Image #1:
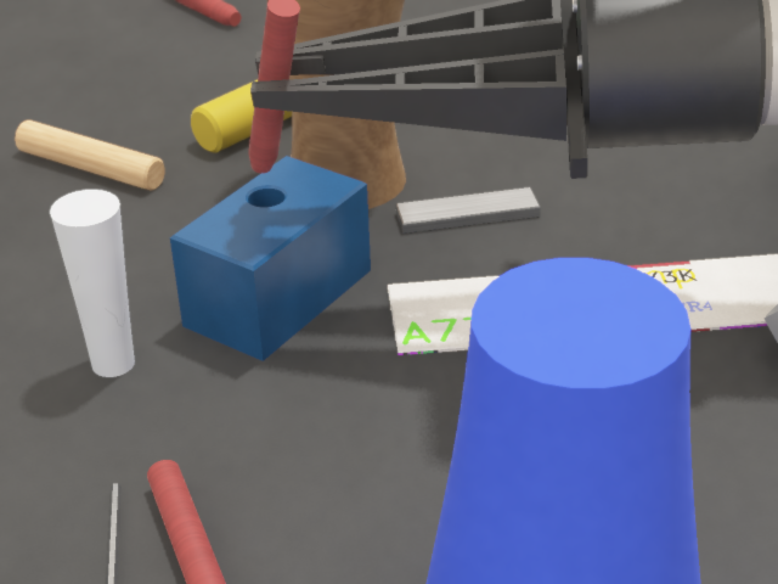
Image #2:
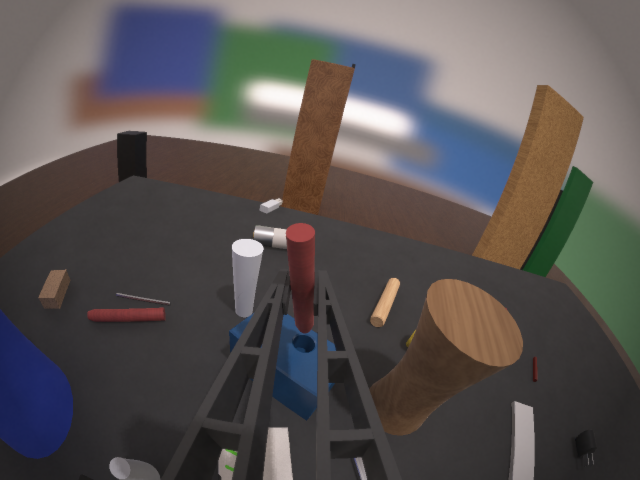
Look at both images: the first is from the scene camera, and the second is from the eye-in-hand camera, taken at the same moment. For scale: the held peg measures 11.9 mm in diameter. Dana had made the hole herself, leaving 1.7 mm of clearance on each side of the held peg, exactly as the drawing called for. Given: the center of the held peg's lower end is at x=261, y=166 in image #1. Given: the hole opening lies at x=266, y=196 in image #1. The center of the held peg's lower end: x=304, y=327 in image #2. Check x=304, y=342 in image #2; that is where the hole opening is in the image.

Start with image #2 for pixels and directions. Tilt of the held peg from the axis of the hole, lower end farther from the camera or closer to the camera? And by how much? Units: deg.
14° farther

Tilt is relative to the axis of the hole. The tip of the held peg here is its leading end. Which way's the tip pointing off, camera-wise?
Away from the camera.

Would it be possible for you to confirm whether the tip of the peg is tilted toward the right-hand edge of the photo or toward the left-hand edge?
It is tilted toward the right-hand edge.

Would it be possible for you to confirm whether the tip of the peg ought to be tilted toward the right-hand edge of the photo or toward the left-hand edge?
It ought to be tilted toward the left-hand edge.
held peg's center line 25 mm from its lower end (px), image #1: x=267, y=119
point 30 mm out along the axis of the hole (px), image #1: x=260, y=132
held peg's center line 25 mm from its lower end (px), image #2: x=303, y=306
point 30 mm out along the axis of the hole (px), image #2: x=313, y=314
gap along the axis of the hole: 15.7 mm
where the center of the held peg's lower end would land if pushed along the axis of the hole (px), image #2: x=300, y=341
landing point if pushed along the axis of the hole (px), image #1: x=264, y=199
